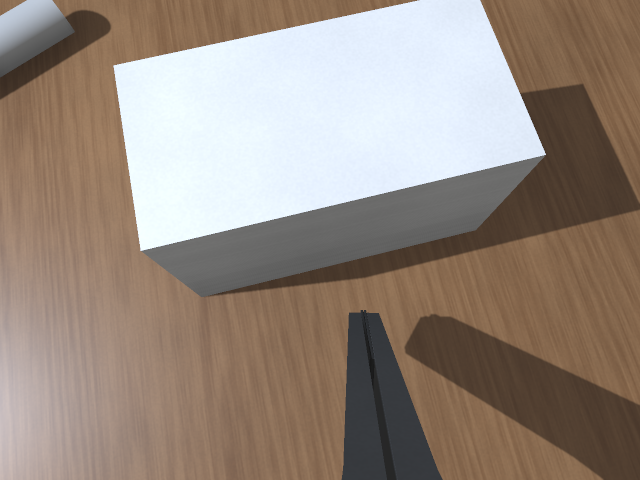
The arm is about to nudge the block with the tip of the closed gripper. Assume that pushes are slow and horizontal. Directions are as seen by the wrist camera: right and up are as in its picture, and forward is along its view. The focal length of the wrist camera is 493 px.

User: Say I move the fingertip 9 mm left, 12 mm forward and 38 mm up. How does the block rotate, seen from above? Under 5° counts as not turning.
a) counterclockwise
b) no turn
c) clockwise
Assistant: b

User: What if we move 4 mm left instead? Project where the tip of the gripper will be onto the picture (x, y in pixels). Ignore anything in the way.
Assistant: (347, 331)
